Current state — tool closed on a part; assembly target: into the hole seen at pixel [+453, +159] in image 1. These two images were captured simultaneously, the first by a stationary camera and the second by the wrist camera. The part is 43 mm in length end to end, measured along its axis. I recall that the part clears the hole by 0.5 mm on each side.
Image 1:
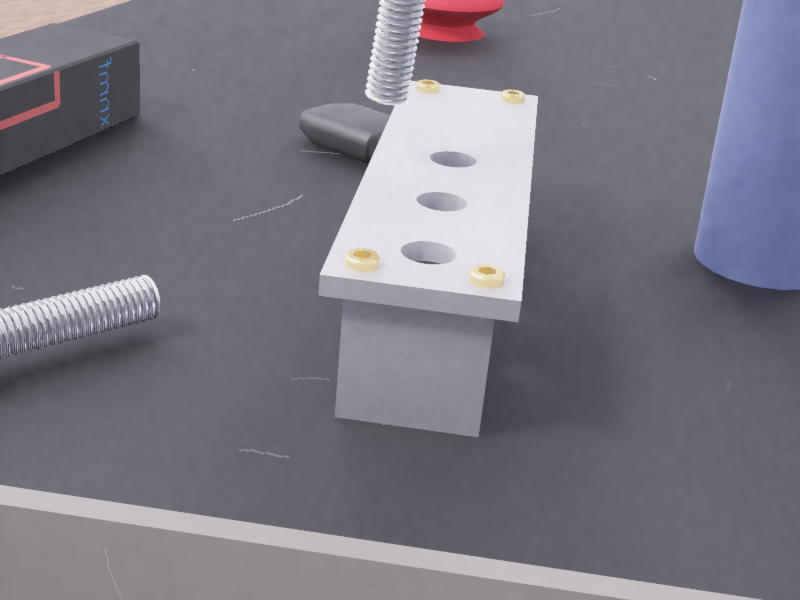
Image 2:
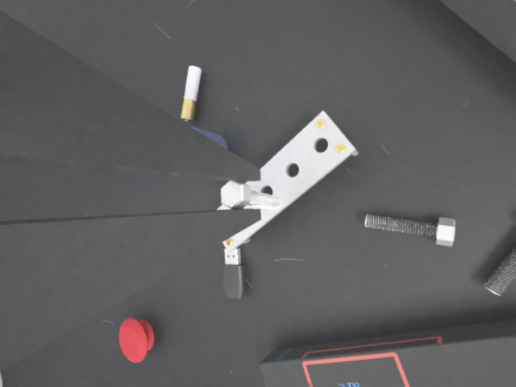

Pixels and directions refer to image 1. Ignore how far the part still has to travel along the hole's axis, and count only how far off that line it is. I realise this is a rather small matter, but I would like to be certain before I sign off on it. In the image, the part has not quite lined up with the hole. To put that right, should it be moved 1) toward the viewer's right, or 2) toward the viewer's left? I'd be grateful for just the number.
1

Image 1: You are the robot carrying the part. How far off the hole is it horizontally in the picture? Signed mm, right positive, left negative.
-13.4 mm

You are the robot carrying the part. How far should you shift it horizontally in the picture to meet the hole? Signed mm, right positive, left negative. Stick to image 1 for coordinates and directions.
+13.4 mm

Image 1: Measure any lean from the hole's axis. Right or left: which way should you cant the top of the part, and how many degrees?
Left, 5 degrees

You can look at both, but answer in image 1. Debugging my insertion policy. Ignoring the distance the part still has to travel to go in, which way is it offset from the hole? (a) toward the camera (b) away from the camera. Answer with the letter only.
a

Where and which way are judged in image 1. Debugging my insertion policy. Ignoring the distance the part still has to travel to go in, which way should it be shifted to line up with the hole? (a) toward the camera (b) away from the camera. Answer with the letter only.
b

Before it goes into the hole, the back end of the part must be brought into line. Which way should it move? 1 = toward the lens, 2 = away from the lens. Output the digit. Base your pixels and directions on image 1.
2

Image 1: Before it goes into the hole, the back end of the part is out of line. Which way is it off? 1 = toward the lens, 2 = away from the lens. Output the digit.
1
